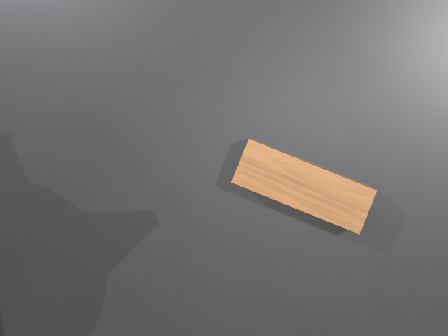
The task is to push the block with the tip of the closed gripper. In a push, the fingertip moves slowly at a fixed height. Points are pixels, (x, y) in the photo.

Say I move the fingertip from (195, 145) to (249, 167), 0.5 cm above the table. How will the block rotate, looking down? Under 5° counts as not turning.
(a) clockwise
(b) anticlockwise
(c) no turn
c
